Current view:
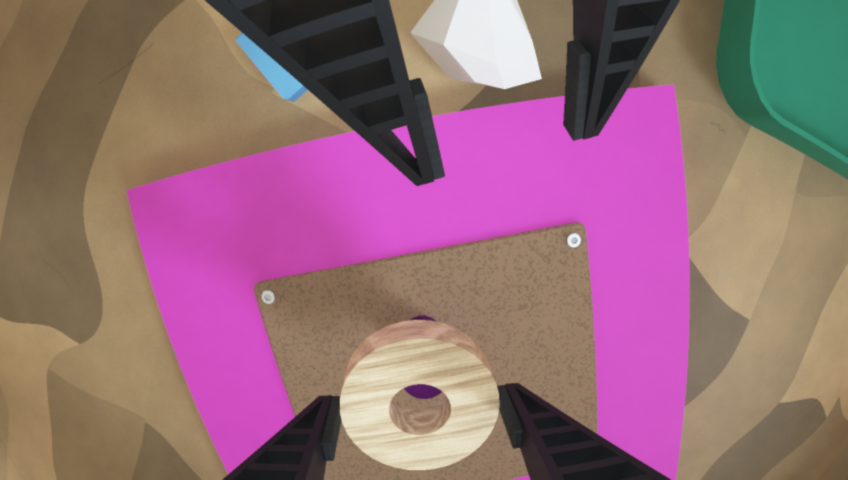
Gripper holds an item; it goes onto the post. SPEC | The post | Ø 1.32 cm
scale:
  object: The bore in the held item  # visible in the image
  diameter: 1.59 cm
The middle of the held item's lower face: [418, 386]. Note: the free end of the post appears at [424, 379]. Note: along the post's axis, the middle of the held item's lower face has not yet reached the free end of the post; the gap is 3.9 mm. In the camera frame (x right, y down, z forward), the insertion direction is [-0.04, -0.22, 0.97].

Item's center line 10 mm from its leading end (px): [419, 406]
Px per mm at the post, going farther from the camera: 3.0
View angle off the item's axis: 31 deg
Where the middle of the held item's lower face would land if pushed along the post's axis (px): [418, 379]
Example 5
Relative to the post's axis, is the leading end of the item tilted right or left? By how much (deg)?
Left, 1 deg
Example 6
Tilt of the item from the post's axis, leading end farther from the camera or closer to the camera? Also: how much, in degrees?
0 deg
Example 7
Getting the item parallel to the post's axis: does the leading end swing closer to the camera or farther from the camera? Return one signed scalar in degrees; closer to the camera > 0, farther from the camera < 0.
0
